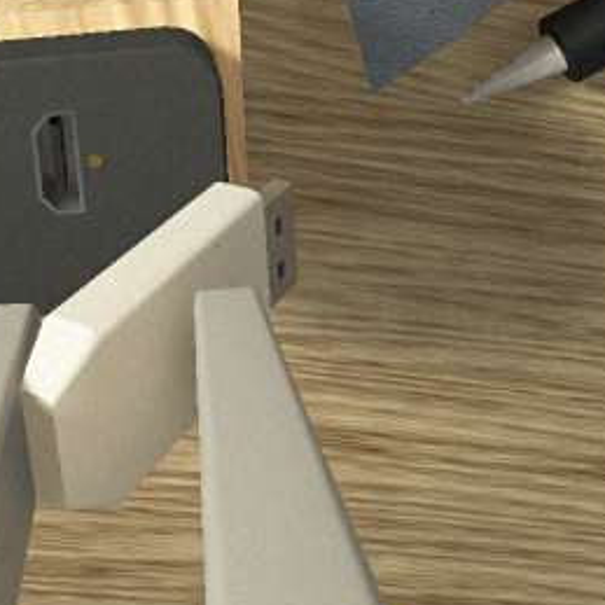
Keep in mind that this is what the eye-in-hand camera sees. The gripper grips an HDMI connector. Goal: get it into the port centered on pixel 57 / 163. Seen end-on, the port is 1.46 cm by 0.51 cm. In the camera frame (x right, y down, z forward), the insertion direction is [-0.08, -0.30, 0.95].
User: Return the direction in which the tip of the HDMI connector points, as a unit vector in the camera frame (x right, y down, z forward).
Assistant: [0.54, -0.32, 0.78]
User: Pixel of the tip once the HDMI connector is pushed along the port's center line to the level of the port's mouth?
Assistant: (257, 161)
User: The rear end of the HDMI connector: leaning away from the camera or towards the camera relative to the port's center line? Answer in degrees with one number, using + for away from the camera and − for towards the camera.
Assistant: 0
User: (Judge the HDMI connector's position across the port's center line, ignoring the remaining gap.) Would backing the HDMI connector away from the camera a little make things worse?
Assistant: Yes
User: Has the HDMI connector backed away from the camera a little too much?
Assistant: Yes
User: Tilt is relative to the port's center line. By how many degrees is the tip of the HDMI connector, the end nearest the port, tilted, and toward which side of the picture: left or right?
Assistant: 38° to the right
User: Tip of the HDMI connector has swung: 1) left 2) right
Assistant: 2
